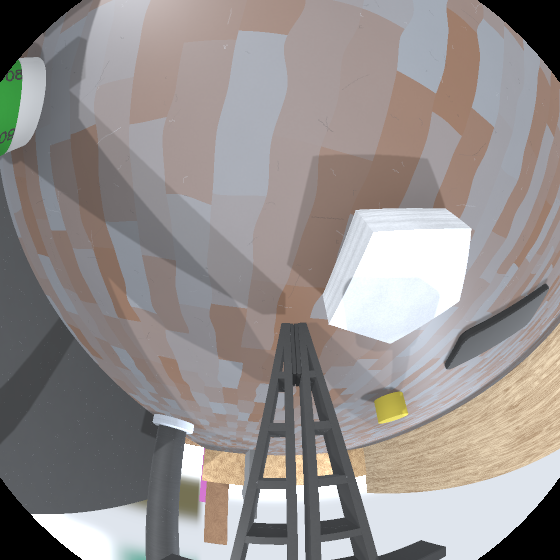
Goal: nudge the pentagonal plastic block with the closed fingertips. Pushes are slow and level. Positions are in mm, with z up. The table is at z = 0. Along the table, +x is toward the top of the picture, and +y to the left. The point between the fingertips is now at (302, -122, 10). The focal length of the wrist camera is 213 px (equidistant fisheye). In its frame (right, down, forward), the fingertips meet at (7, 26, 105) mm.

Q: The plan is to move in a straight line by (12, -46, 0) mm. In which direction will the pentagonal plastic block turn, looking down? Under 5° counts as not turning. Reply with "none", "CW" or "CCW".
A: CCW

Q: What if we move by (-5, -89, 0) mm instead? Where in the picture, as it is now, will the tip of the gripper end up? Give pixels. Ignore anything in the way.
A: (432, 327)

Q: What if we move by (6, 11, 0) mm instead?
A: (270, 325)

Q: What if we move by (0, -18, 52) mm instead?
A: (344, 435)

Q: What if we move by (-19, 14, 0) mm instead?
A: (267, 351)
